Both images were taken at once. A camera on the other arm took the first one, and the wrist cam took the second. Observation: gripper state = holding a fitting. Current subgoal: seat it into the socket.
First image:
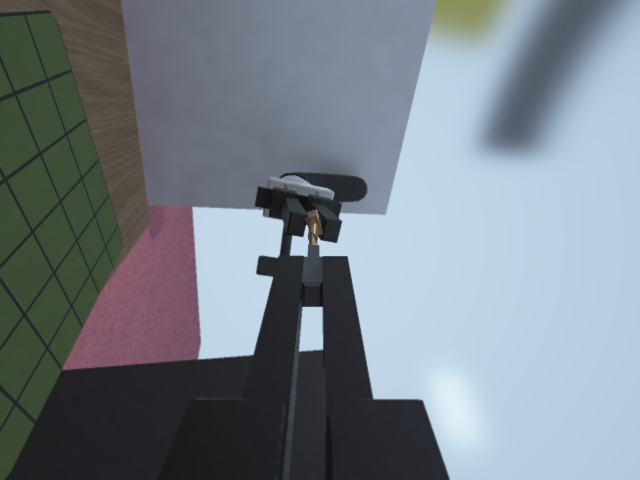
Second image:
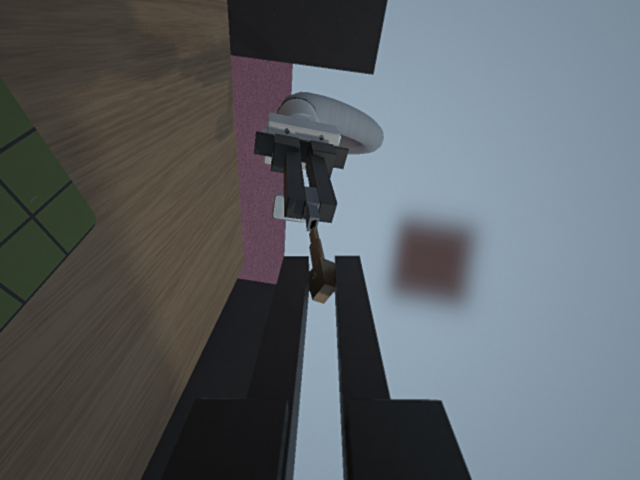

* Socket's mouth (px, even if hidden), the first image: (313, 253)
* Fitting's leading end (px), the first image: (311, 248)
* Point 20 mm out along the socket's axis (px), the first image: (314, 238)
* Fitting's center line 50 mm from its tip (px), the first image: (314, 219)
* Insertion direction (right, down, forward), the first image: [0.00, 0.44, -0.90]
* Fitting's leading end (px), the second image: (312, 231)
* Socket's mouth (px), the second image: (313, 224)
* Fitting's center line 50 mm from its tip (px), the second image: (323, 290)
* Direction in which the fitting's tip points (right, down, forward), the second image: [-0.13, -0.60, 0.79]
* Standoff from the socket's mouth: 8.6 mm
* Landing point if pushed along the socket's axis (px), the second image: (311, 223)
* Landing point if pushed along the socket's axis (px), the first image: (311, 255)

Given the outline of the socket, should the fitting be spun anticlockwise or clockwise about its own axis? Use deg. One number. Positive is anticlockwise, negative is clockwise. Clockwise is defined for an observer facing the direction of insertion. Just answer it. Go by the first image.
18

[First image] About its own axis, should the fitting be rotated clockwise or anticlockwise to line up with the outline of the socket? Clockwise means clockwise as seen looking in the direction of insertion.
Anticlockwise

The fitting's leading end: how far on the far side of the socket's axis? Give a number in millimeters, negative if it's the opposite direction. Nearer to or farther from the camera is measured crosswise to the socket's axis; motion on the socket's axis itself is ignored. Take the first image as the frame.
1.0

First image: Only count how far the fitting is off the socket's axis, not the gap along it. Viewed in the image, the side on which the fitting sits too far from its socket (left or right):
Left

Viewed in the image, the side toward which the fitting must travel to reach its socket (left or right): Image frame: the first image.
Right

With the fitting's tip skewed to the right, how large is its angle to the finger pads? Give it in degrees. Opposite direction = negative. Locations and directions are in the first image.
-8
